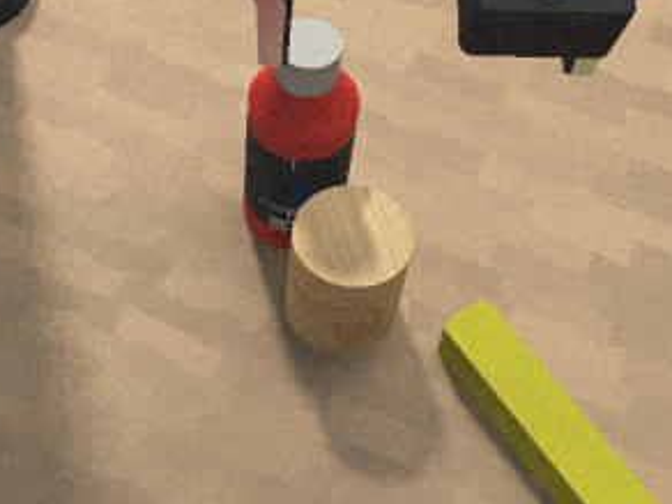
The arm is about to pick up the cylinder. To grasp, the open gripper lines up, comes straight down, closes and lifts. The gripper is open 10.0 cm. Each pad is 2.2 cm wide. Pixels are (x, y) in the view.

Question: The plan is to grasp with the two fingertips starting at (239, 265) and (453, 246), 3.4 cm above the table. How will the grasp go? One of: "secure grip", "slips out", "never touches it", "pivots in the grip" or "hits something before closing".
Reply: secure grip
